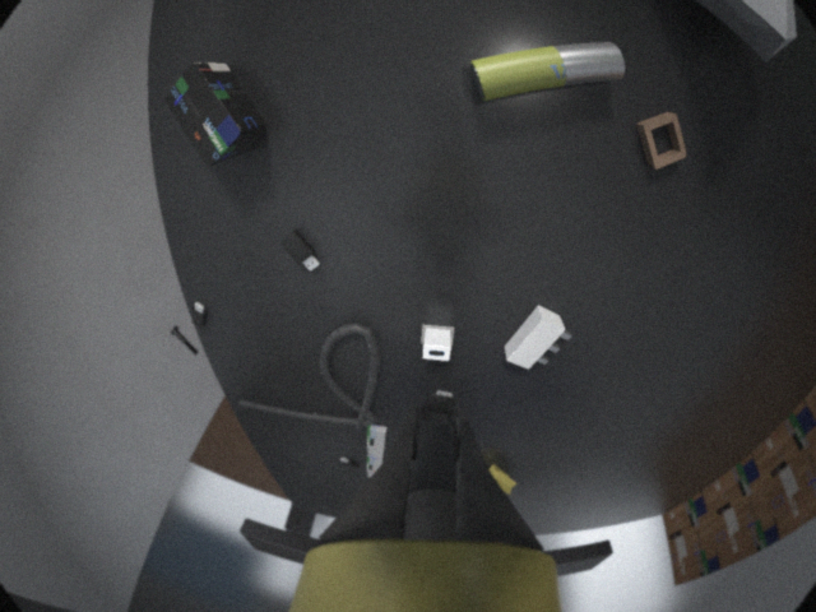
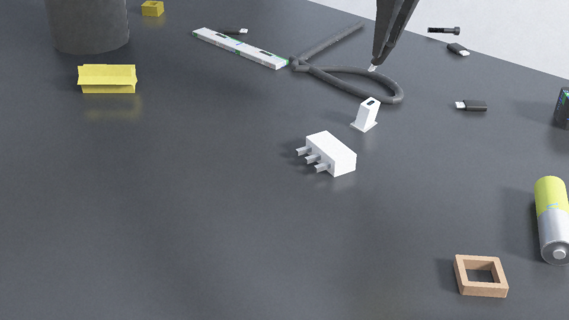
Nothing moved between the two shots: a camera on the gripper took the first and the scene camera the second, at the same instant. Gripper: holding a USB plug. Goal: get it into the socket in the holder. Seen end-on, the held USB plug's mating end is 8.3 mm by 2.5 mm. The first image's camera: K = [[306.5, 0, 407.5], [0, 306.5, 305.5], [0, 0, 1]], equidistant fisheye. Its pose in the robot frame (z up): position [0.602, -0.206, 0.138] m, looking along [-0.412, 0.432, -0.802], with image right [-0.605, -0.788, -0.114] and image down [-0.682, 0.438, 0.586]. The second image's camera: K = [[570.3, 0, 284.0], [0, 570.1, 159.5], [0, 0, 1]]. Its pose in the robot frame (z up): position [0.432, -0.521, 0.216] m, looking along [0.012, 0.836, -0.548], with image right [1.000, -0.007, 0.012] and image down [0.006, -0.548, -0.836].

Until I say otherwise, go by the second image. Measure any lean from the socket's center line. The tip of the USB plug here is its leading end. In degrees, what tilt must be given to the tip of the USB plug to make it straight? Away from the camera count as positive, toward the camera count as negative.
+6.5°
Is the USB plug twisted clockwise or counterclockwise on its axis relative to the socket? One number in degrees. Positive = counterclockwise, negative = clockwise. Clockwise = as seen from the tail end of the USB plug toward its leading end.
0.0
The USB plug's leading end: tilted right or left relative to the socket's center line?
left
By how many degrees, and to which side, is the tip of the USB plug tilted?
17.0° to the left
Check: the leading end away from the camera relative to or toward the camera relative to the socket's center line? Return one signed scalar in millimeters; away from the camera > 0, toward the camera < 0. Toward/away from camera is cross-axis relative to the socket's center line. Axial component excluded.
-2.9
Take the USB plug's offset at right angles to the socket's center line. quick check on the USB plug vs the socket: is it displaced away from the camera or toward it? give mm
toward the camera, 2.9 mm
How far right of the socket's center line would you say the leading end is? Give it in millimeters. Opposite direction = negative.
-7.2
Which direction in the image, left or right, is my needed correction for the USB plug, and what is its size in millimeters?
Right, 7.2 mm
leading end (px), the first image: (444, 393)
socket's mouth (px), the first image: (436, 353)
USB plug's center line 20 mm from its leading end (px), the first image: (435, 413)
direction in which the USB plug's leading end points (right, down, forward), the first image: [0.30, -0.17, 0.94]
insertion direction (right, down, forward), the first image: [0.11, -0.42, 0.90]
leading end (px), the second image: (370, 70)
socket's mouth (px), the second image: (370, 102)
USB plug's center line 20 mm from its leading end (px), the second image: (386, 48)
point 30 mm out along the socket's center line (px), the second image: (381, 69)
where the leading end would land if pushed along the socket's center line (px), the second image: (361, 102)
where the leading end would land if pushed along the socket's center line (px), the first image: (445, 361)
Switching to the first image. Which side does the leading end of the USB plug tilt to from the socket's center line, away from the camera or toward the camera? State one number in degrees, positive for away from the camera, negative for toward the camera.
+14.3
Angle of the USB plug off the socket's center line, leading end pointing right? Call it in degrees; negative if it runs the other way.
+11.3
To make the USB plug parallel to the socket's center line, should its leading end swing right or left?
left
